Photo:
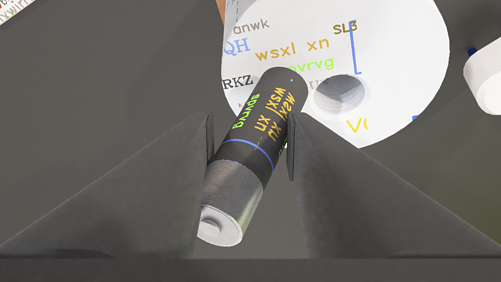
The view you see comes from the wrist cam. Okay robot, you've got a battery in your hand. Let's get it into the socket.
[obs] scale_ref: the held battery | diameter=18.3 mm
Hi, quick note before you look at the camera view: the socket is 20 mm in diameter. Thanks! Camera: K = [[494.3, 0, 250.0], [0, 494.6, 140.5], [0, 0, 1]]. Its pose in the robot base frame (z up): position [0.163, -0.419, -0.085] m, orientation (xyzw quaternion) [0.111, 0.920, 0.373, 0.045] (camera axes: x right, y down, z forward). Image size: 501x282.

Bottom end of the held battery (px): [284, 87]
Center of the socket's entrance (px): [339, 98]
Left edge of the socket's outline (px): [314, 102]
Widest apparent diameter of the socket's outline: 52 px
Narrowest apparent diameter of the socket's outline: 39 px
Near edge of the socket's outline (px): [337, 78]
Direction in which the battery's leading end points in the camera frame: [0.35, -0.66, 0.67]
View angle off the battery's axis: 41.0°
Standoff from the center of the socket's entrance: 8.4 mm
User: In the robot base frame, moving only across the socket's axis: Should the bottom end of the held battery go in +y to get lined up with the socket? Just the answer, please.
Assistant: Yes
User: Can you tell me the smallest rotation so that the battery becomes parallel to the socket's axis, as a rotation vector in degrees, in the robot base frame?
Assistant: [-5, -20, 0]
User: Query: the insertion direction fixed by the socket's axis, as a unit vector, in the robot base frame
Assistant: [0.00, 0.00, -1.00]
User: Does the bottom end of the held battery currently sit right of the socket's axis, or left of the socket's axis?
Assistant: Left
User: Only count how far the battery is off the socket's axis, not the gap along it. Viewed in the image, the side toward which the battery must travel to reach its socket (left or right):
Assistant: Right
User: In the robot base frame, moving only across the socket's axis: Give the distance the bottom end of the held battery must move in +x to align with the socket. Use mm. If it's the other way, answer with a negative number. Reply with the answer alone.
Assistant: -19.2
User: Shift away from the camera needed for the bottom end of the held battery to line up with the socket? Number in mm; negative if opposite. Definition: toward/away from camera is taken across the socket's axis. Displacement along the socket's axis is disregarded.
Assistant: 16.2
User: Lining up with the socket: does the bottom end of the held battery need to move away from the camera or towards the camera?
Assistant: Away
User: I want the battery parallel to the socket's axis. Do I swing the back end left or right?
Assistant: Right
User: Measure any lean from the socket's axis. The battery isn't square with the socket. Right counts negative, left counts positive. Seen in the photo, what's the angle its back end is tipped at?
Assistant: 20.4°
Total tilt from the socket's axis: 20.8°
